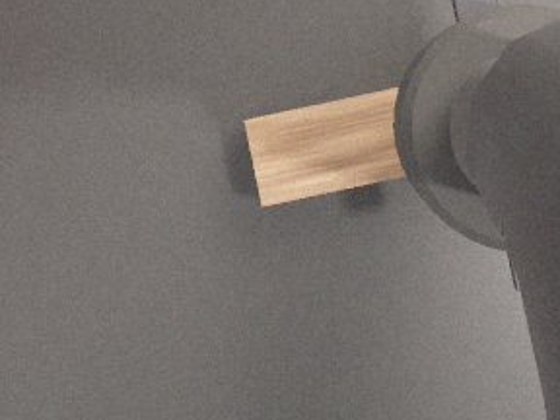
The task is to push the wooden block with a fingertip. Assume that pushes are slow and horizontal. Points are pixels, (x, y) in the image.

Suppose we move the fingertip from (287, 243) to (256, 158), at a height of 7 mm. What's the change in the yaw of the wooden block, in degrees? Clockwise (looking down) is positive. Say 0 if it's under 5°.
30
